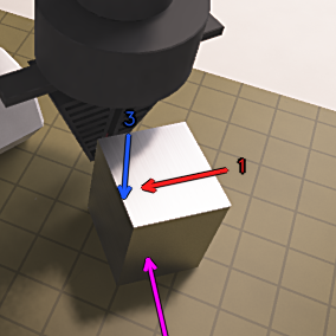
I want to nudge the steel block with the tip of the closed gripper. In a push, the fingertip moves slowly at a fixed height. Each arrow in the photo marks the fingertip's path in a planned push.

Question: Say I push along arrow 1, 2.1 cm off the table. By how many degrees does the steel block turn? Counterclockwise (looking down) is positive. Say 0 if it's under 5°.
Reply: 37
